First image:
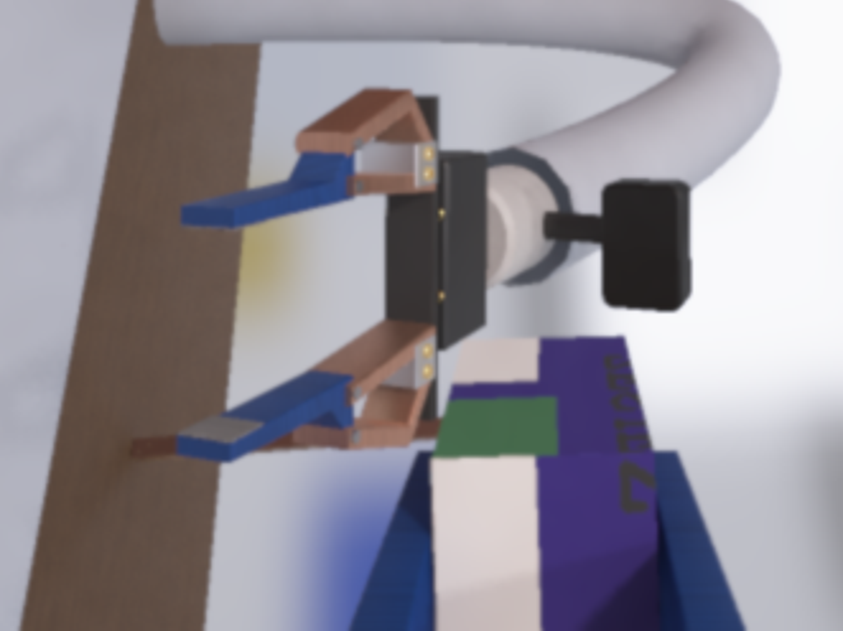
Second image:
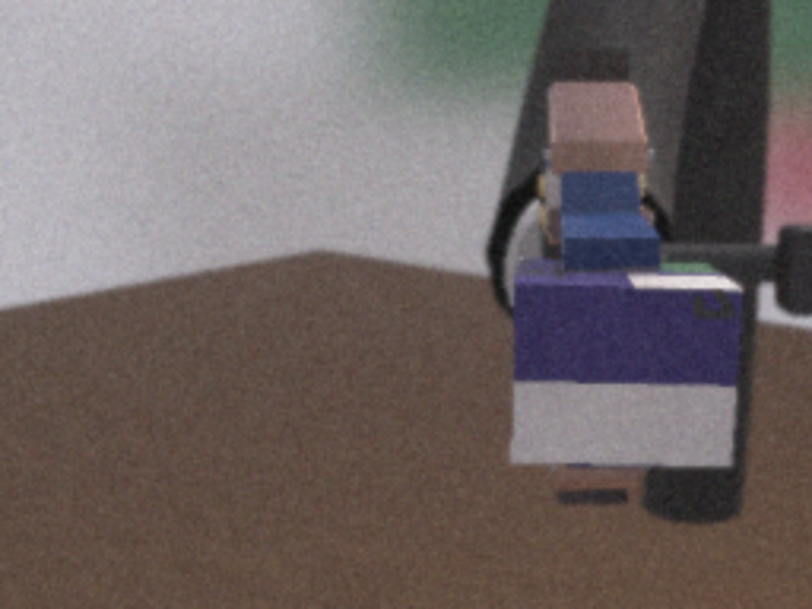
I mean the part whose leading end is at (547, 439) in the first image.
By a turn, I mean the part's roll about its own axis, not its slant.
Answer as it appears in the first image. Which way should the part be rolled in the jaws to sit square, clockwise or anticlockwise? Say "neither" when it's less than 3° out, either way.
neither
